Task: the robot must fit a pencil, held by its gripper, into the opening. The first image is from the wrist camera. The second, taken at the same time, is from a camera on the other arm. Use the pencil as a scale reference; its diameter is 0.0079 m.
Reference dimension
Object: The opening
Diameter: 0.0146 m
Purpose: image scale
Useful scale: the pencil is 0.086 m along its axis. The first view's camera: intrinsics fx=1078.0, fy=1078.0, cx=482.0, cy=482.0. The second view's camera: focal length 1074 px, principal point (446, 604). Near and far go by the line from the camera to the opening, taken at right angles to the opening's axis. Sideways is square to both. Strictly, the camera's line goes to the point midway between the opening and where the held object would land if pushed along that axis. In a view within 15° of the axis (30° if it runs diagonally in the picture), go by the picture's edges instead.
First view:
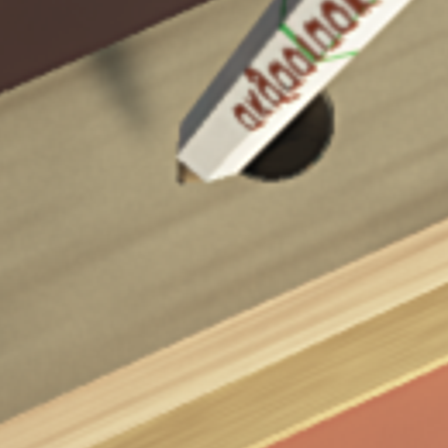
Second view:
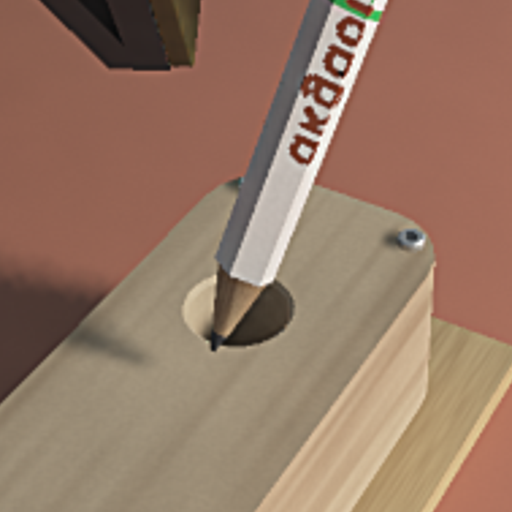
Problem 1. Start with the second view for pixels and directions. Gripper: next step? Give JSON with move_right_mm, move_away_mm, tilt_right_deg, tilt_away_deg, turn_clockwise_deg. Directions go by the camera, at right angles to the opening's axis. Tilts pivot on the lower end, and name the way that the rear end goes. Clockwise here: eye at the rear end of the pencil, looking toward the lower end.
{"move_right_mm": 4.4, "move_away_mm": 13.1, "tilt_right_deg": -27, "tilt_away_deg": -14, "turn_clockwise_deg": 0}
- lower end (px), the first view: (180, 180)
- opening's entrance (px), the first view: (271, 120)
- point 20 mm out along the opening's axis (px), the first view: (235, 43)
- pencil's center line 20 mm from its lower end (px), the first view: (230, 123)
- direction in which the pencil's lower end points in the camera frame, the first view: [-0.50, 0.06, 0.86]
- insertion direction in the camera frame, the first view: [0.00, 0.09, 1.00]
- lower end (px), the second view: (212, 350)
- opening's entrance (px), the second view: (238, 308)
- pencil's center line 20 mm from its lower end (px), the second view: (265, 213)
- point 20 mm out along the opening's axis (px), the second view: (223, 187)
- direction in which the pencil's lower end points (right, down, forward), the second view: [-0.45, 0.72, 0.53]
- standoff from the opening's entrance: 5 mm
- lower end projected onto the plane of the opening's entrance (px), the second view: (216, 375)
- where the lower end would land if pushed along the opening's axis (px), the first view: (191, 194)
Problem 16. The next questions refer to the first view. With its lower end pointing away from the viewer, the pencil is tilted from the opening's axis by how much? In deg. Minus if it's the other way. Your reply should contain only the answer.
18
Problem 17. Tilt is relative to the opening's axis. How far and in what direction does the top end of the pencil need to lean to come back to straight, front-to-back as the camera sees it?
18° away from the camera
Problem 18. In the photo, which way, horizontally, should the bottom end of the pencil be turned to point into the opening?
Right
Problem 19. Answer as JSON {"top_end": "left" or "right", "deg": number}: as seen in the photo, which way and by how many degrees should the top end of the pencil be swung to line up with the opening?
{"top_end": "left", "deg": 25}
